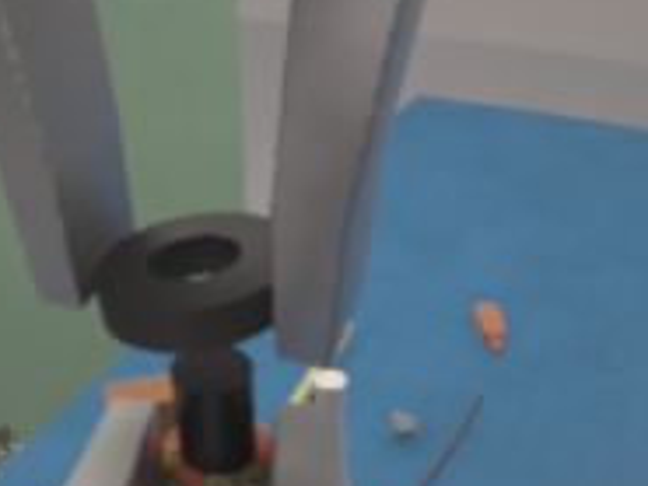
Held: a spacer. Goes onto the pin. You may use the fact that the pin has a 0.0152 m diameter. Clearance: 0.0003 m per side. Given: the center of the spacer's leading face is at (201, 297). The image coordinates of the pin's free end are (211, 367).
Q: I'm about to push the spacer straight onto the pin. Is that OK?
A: Not yet. Tilt the spacer's tail end 5.5° to the right and 2.4° toward the viewer, pivoting on its leading end. Move the spacer 0.6 mm to the right and 2.4 mm away from the viewer. Then push it straight on.
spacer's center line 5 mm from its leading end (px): (196, 271)
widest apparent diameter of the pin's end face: 84 px
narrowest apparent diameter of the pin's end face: 50 px
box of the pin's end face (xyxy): [169, 343, 253, 393]
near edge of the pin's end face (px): (213, 393)
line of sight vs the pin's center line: 53.5°
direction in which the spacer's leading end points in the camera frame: [0.10, 0.88, 0.46]
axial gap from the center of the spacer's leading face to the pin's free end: 16.3 mm
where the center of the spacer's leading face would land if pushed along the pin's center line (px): (208, 375)
